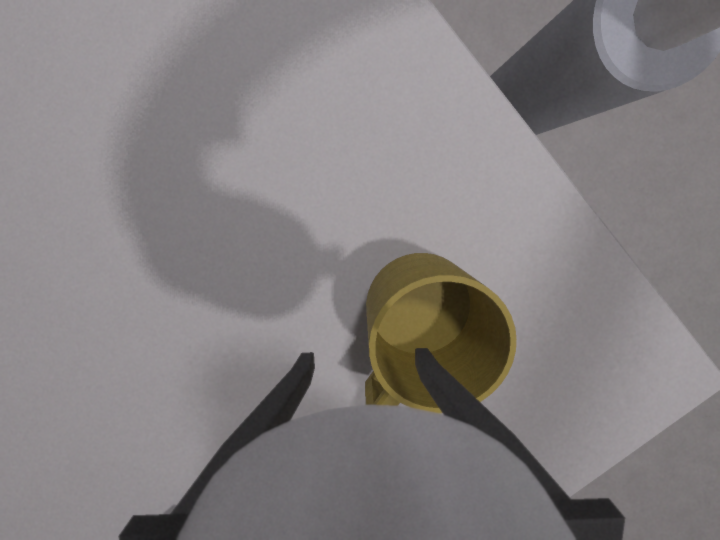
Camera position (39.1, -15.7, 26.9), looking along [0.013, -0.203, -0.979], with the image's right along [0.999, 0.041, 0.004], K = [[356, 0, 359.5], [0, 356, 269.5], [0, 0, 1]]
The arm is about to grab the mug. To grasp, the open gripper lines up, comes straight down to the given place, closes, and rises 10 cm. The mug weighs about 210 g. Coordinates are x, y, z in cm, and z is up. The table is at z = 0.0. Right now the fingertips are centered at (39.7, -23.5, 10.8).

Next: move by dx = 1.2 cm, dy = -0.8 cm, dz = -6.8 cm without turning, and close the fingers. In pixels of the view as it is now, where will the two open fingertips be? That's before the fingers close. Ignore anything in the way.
(343, 327) and (415, 324)

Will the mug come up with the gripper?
Yes.

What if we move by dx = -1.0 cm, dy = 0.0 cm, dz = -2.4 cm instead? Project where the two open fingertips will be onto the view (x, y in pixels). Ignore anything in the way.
(302, 341) and (390, 337)

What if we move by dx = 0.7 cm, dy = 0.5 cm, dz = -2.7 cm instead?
(333, 331) and (420, 328)

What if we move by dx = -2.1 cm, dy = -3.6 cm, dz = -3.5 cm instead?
(286, 388) and (366, 385)

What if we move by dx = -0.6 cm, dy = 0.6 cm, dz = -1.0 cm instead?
(305, 341) and (401, 337)
